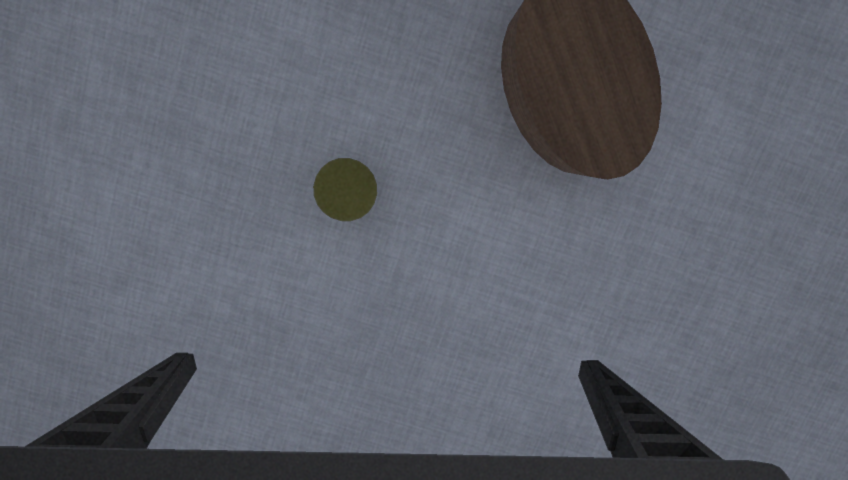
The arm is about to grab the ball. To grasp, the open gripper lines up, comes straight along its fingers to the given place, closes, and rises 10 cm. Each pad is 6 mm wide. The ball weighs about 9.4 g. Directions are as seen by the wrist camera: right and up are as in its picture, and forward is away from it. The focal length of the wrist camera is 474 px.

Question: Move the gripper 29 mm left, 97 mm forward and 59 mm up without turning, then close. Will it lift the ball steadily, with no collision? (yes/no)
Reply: yes

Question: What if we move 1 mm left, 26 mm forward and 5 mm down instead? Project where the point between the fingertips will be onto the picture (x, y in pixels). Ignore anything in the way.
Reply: (391, 359)

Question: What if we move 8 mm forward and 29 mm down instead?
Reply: (389, 454)

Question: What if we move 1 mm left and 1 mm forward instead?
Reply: (382, 363)

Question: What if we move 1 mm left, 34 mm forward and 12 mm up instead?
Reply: (392, 306)

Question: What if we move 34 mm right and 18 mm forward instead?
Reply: (497, 349)

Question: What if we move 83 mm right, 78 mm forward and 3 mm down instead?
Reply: (586, 324)

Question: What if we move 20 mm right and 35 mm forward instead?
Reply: (449, 338)
